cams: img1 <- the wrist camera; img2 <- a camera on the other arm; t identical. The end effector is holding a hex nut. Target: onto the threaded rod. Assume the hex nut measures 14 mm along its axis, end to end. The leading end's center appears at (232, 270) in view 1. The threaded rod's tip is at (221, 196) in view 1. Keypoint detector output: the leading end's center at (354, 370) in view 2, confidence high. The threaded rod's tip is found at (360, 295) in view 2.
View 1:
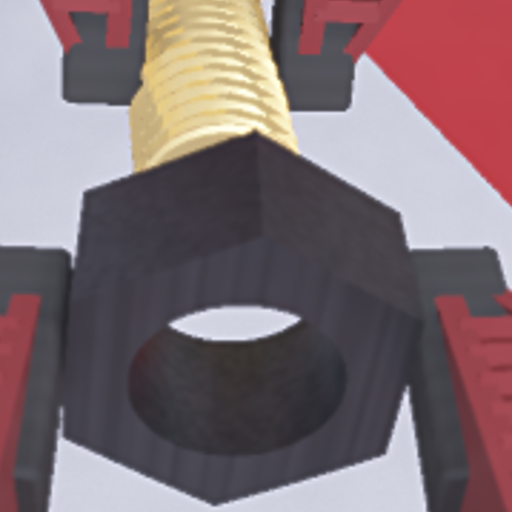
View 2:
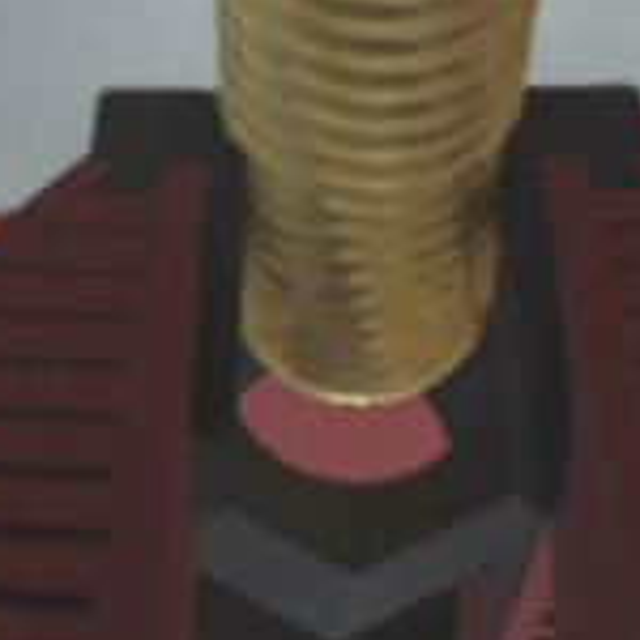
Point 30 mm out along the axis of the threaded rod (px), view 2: (348, 485)
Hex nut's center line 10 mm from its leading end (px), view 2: (339, 434)
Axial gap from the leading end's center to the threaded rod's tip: 10.3 mm
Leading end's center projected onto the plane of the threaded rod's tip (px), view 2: (359, 296)
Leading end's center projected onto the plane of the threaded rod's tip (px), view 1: (220, 196)

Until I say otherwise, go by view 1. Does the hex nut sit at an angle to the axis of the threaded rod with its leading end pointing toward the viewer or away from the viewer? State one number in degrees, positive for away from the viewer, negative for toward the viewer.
2

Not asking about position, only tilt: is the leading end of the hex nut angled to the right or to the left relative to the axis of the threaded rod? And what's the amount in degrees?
Right, 4°

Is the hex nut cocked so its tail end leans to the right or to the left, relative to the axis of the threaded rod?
Left

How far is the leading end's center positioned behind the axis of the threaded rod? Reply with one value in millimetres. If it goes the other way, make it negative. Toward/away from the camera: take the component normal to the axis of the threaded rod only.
-0.1

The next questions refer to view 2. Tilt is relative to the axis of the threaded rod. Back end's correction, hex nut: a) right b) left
a

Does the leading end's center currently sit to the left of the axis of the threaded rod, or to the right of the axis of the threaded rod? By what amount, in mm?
Left, 0.1 mm
